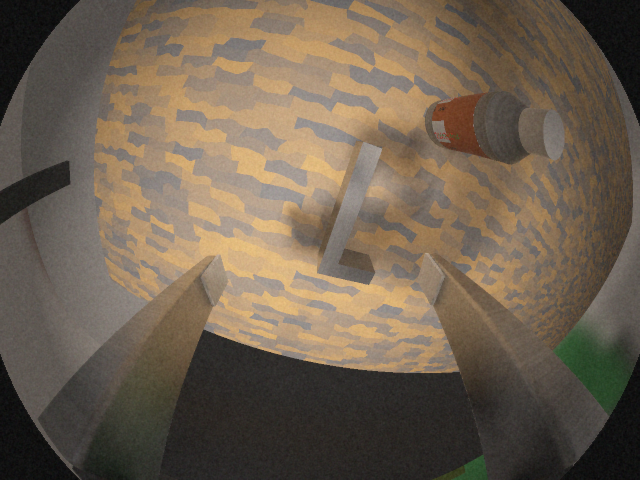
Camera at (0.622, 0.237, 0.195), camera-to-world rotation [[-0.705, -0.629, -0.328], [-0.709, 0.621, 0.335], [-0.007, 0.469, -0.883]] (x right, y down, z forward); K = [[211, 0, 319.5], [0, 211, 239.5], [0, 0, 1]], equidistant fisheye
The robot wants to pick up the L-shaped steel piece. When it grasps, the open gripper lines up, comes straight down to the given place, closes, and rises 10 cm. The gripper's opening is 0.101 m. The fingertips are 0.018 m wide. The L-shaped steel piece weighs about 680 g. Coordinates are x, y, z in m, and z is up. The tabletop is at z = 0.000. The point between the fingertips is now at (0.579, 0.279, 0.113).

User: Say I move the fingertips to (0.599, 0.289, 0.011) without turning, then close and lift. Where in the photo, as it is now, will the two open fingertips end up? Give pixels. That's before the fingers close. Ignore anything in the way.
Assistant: (246, 197) and (354, 195)

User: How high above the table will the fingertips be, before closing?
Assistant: 0.011 m

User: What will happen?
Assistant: A finger hits the L-shaped steel piece on the way in.
